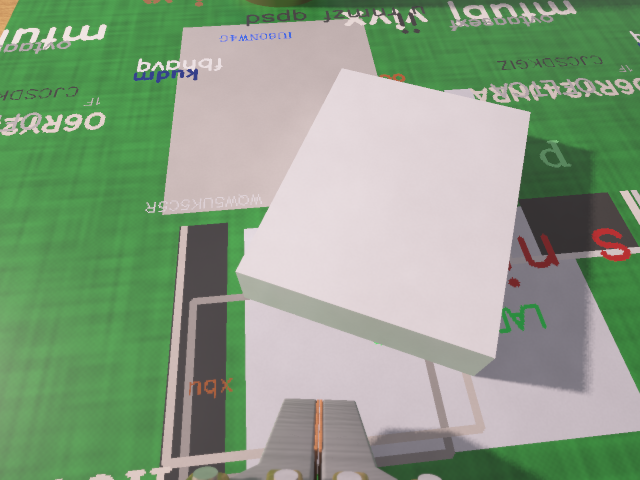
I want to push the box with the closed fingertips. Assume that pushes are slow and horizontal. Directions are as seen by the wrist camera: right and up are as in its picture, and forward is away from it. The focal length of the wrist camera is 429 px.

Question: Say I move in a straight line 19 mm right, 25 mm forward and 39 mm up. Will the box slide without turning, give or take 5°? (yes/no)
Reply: yes
